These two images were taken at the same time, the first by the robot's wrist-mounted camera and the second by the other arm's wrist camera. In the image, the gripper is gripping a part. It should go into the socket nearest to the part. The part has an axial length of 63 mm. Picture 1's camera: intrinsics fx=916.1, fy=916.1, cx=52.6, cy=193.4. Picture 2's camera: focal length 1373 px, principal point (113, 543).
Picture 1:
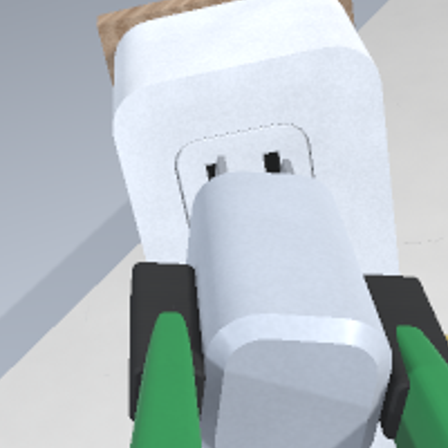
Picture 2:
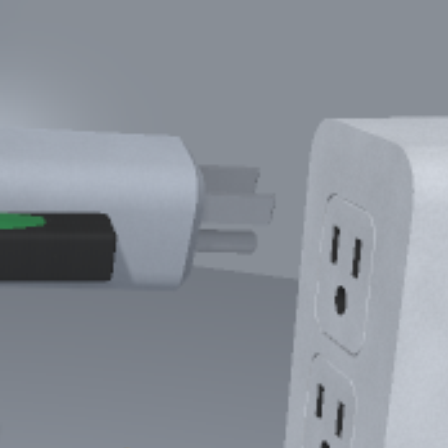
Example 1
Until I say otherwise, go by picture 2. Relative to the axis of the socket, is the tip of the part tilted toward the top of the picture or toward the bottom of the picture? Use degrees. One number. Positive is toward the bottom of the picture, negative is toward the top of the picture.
3.0

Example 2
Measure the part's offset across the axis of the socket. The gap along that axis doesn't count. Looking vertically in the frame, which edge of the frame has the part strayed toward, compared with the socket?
The top edge

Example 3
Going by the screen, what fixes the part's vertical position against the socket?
Bring it lower

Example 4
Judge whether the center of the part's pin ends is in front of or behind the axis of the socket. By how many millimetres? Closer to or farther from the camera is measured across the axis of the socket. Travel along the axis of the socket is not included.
in front, 2.7 mm

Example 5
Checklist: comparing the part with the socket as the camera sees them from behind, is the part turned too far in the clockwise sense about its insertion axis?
Yes

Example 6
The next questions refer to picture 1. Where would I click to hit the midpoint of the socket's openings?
(248, 192)

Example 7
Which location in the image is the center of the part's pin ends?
(248, 193)

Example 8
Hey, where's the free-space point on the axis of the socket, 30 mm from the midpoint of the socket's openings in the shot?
(265, 271)

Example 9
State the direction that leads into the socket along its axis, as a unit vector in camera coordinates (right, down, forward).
[0.07, -0.53, 0.85]

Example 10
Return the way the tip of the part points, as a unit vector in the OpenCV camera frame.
[0.09, -0.48, 0.87]

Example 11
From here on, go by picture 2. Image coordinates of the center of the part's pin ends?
(259, 217)

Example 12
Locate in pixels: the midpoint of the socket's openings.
(343, 274)

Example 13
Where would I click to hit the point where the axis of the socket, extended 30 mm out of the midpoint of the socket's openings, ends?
(214, 278)

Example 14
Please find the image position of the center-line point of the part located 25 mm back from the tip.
(147, 213)

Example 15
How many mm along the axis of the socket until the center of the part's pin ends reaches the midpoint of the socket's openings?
20.6 mm

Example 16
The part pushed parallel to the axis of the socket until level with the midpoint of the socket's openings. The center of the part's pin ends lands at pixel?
(348, 216)

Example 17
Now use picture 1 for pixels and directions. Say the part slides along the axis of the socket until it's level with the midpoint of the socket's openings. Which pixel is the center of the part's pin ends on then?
(237, 144)

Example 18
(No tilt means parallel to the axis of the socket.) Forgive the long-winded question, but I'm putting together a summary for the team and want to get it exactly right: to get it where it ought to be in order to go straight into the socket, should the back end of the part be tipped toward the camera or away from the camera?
Away
